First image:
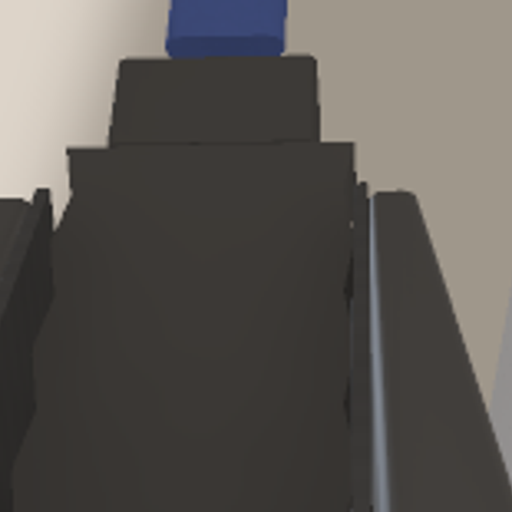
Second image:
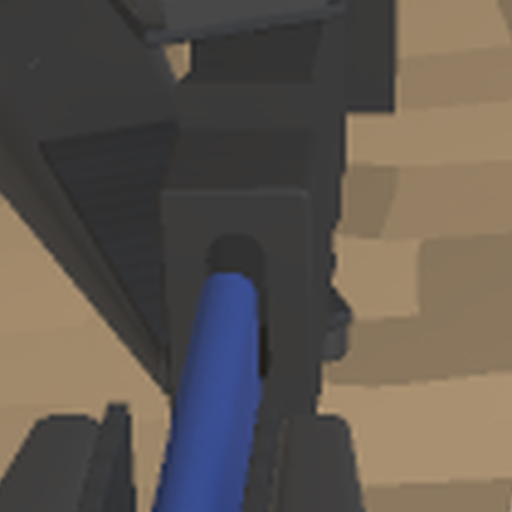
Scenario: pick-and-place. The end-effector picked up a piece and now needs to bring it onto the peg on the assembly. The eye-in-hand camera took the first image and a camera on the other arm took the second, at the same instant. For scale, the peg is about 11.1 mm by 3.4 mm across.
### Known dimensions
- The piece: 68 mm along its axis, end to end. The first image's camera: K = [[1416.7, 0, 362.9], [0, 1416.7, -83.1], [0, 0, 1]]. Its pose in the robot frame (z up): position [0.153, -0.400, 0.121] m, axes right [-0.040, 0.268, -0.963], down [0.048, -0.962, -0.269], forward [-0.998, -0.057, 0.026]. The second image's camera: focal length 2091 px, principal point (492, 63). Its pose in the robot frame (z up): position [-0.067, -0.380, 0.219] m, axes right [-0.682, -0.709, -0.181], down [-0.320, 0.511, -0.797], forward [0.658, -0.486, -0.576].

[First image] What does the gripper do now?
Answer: It's lined up and straight, so slide it straight on.
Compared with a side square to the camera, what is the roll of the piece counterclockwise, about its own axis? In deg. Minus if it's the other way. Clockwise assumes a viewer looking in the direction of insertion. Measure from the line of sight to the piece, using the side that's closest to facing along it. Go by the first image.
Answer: 8
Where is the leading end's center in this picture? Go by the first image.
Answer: (222, 89)
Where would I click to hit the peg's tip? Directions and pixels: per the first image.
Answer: (225, 48)
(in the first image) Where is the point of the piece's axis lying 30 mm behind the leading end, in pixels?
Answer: (197, 405)
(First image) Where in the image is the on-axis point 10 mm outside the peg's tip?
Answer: (218, 136)
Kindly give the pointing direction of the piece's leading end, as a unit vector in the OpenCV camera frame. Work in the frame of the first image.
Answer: [-0.01, -0.70, 0.71]
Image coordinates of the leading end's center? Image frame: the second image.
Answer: (238, 312)
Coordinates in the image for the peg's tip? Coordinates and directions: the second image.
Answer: (231, 350)
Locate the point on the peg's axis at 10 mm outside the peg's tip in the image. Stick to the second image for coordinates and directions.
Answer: (245, 273)
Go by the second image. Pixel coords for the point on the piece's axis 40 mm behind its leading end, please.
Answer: (284, 69)
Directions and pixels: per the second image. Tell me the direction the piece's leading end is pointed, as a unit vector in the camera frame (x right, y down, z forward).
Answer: [0.02, 0.39, -0.92]
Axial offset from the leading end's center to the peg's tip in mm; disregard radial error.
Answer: 4.8 mm
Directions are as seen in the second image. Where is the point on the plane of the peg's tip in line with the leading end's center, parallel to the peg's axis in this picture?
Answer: (231, 350)
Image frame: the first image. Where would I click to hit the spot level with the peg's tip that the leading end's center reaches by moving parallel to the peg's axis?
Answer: (225, 48)
